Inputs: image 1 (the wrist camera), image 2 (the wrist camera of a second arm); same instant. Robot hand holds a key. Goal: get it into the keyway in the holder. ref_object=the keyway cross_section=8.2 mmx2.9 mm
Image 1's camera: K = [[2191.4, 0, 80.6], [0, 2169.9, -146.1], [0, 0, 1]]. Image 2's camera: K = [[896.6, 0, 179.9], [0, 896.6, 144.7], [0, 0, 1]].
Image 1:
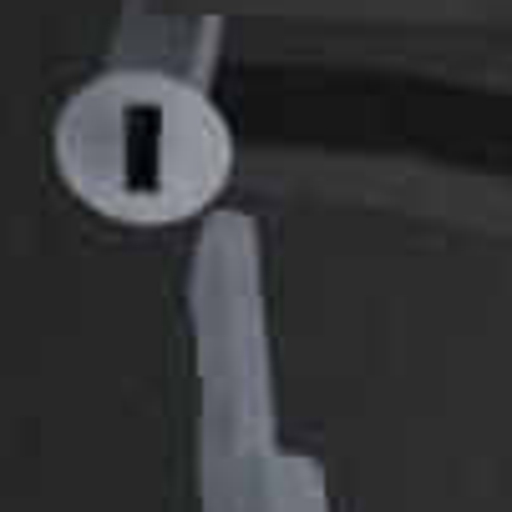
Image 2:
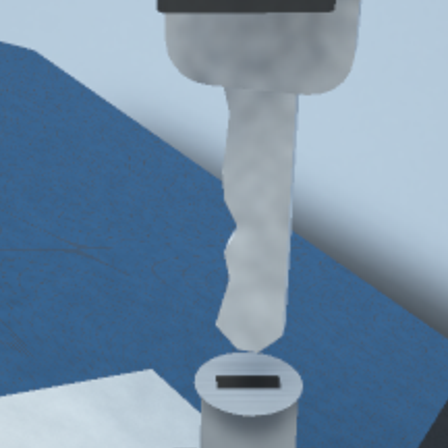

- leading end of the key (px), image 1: (219, 233)
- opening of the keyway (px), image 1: (142, 148)
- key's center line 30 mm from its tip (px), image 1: (238, 506)
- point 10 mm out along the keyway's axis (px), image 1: (124, 217)
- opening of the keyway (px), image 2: (248, 382)
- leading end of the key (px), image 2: (249, 344)
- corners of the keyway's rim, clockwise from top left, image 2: (215, 375), (279, 375), (281, 389), (216, 389)
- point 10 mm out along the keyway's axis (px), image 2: (250, 313)
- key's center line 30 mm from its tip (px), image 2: (258, 111)
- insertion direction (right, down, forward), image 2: [0.00, 0.94, 0.34]
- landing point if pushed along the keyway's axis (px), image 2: (247, 416)
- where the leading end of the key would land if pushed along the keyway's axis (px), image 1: (231, 163)

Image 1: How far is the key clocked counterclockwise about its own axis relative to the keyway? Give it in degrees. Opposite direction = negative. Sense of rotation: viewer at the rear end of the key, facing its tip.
-15

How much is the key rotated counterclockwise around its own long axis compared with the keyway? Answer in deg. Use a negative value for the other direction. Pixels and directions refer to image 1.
-15

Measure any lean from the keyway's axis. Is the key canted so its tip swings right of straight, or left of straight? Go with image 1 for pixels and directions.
Left

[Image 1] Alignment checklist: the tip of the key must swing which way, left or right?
right

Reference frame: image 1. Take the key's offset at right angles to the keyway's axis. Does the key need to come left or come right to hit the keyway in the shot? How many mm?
Left, 7.0 mm

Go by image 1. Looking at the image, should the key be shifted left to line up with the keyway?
Yes
